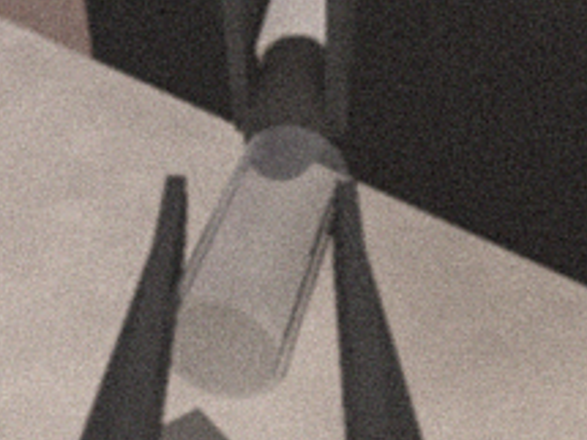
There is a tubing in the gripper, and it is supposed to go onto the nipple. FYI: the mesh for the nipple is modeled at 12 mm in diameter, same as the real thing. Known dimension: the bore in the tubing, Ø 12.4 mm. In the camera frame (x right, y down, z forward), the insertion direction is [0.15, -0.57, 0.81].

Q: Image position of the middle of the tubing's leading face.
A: (293, 172)
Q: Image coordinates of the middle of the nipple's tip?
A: (278, 152)
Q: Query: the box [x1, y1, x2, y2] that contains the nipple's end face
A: [245, 123, 312, 181]
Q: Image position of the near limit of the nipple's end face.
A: (284, 124)
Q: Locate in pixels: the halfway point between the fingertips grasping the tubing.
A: (260, 201)
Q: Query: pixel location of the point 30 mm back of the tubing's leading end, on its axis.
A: (234, 318)
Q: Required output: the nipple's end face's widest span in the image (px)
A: 68 px
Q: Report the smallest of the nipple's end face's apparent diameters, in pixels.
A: 57 px
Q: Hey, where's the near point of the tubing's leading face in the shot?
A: (303, 126)
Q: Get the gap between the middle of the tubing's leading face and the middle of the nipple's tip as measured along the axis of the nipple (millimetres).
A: 5 mm
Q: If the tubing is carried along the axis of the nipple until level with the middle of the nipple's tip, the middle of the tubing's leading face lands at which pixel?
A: (297, 154)
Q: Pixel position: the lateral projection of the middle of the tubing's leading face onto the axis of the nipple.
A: (274, 170)
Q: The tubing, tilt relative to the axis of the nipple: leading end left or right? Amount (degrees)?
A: Right, 6°
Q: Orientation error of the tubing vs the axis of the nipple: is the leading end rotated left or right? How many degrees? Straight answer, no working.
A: Right, 6°
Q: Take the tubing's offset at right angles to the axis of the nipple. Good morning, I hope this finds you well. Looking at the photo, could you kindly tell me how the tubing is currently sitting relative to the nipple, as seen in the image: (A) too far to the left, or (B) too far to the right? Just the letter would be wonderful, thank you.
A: B
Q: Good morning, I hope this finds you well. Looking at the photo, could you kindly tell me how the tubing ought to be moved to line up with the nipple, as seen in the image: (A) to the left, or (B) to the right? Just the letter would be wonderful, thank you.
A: A
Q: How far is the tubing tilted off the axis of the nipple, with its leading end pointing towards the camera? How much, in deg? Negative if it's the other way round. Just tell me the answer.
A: 1
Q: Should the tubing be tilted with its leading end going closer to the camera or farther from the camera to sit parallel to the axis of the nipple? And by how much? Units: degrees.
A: Farther, 1°
